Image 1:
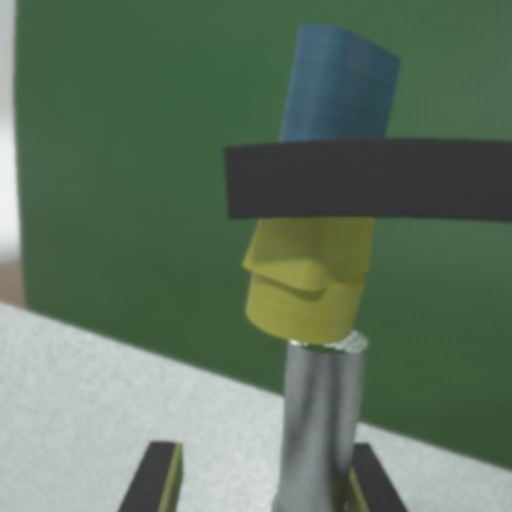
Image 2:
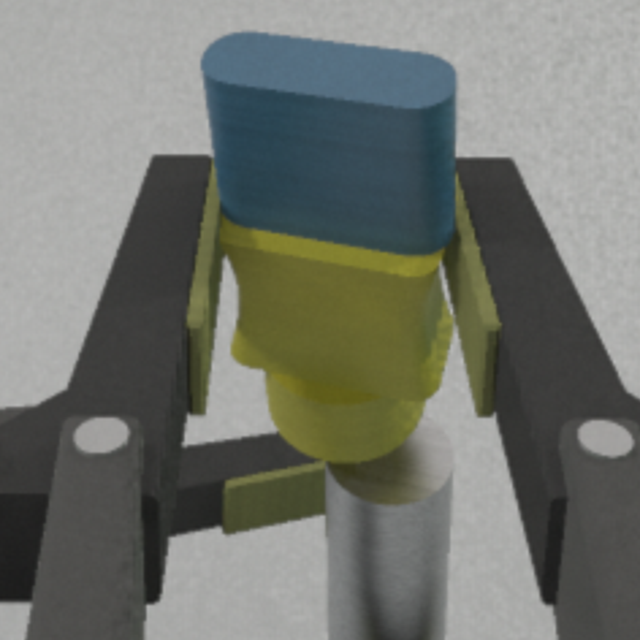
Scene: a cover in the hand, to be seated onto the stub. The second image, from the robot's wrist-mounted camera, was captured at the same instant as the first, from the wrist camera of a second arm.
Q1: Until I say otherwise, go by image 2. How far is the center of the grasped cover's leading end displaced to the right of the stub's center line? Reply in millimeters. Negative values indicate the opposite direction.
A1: -6.1

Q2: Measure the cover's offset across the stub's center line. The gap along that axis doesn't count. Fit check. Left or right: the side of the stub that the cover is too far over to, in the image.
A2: Left

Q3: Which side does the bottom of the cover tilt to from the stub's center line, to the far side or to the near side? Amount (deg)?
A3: far side, 9°

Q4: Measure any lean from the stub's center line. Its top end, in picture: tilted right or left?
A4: left

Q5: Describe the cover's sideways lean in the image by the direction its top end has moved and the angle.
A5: Left, 2°

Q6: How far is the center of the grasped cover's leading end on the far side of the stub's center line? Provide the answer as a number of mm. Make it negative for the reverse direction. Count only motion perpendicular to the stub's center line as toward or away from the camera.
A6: 5.5

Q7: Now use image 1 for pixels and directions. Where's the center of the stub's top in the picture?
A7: x=328, y=338

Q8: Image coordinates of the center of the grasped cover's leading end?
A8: x=298, y=320

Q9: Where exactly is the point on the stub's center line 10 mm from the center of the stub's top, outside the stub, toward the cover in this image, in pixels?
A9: x=332, y=295

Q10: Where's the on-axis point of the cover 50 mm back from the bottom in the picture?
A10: x=348, y=81

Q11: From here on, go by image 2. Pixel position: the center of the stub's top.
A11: x=389, y=452

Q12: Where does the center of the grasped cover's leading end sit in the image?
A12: x=346, y=393

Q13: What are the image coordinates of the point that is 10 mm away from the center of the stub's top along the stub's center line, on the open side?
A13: x=390, y=398

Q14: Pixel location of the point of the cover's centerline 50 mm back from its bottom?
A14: x=329, y=120

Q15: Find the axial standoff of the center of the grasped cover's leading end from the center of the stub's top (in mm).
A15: 5.3 mm

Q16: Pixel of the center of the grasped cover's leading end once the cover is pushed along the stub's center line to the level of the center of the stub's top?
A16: x=346, y=421

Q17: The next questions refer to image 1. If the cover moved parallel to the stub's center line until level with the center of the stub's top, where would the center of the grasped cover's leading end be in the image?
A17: x=297, y=343
